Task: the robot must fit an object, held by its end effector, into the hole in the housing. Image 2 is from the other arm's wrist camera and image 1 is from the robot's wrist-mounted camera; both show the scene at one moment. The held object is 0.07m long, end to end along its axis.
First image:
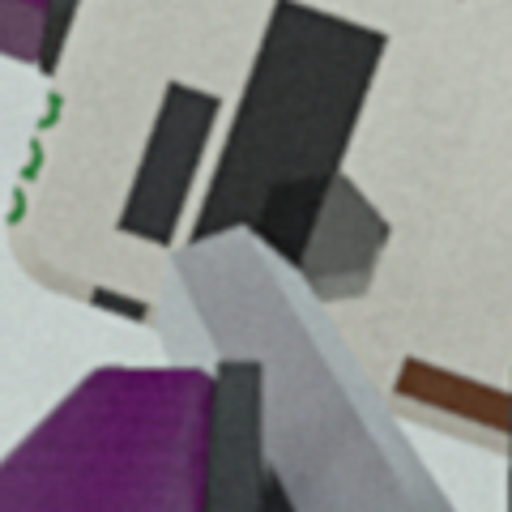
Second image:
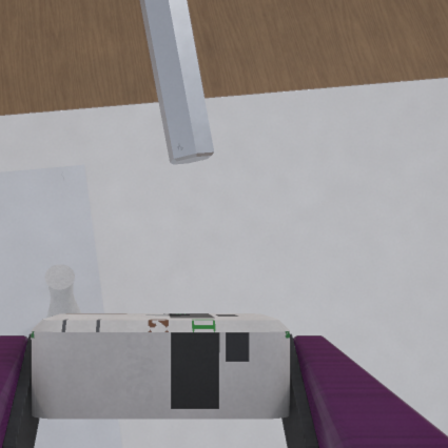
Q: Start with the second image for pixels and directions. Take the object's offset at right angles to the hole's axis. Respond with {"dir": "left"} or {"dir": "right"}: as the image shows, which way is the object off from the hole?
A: {"dir": "right"}
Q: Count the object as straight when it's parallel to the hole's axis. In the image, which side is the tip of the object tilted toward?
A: Right
